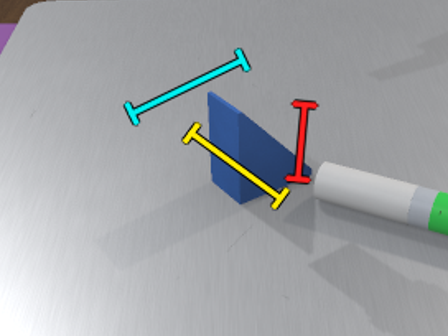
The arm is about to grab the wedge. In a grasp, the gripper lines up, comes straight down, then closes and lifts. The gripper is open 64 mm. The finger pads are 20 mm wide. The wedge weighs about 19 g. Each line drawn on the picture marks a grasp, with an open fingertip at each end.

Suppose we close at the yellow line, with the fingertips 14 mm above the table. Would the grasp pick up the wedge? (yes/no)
yes
